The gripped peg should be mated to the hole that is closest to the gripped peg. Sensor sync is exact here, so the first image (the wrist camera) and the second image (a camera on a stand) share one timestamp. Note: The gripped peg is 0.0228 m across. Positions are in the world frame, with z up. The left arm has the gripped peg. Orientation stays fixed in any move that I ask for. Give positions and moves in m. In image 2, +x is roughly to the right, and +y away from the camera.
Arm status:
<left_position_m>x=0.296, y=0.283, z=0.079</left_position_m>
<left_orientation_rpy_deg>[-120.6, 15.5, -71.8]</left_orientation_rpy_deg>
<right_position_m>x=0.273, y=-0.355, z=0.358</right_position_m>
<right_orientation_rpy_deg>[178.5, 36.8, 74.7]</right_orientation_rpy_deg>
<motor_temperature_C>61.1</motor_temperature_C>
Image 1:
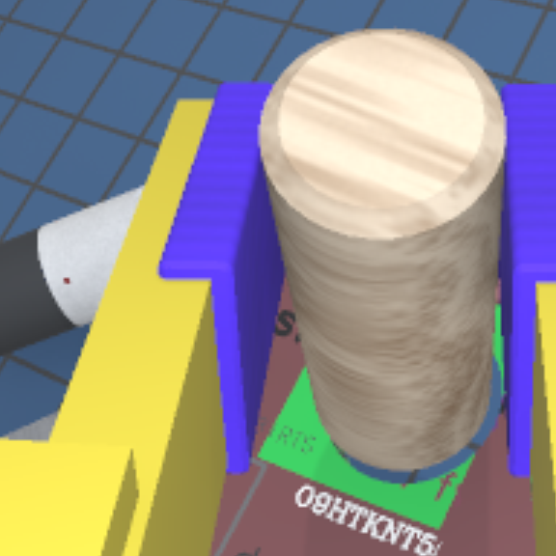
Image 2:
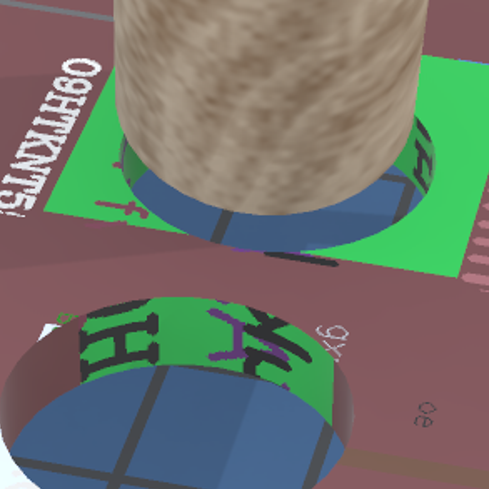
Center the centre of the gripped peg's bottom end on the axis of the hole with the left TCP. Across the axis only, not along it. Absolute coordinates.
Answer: x=0.297, y=0.283, z=0.079
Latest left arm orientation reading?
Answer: [-120.6, 15.5, -71.8]
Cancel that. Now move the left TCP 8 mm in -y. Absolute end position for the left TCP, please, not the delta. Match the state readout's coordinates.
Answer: x=0.296, y=0.275, z=0.079
